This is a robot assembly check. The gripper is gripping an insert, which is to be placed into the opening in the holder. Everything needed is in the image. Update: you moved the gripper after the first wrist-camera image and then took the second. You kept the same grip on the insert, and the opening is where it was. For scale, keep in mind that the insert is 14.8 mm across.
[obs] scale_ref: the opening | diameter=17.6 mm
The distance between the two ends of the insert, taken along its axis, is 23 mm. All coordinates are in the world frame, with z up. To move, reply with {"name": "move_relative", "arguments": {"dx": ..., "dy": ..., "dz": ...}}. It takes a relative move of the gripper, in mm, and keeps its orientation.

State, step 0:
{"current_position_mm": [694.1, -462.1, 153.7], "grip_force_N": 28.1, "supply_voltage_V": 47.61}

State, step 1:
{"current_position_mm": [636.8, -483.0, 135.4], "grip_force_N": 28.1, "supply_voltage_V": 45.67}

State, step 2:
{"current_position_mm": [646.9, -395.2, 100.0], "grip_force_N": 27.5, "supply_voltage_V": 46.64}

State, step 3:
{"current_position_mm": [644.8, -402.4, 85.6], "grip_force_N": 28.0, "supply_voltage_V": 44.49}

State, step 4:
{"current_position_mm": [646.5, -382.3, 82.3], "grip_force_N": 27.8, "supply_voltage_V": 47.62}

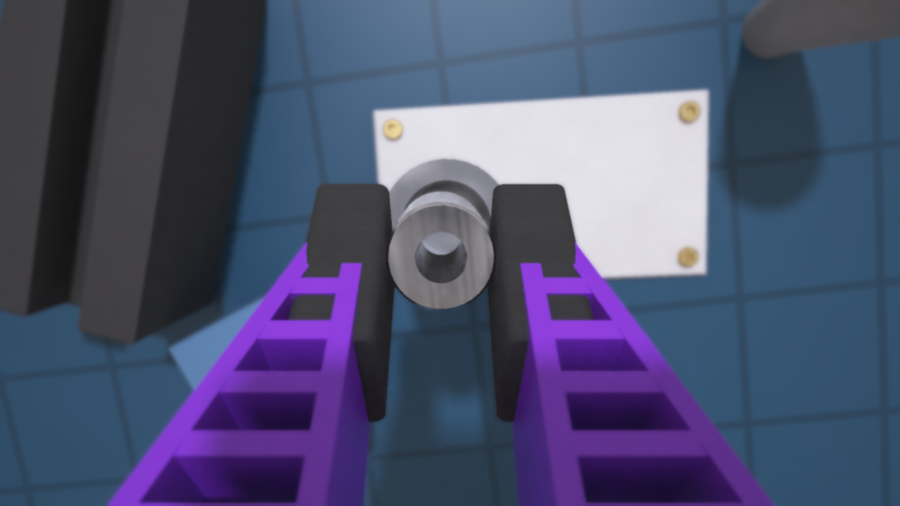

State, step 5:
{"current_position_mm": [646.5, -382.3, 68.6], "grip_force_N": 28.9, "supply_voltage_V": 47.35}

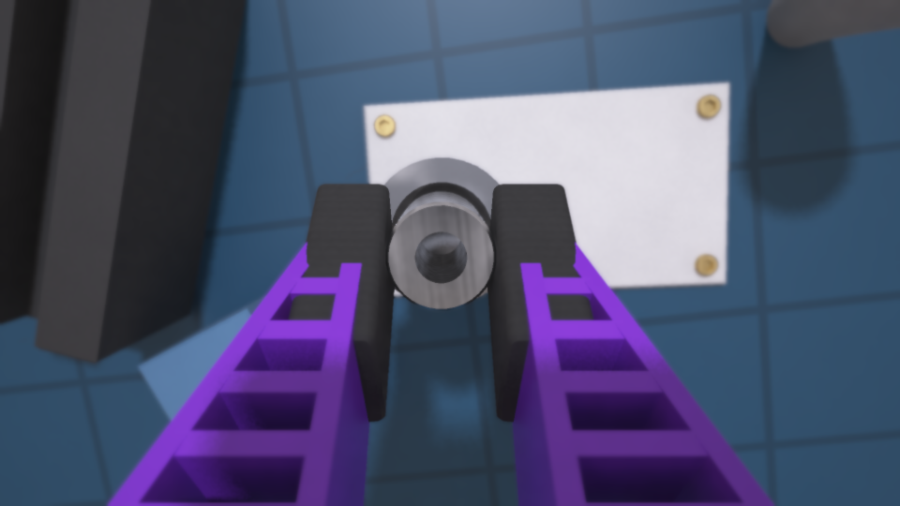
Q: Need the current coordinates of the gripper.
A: [646.5, -382.3, 68.6]
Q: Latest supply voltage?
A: 47.35 V
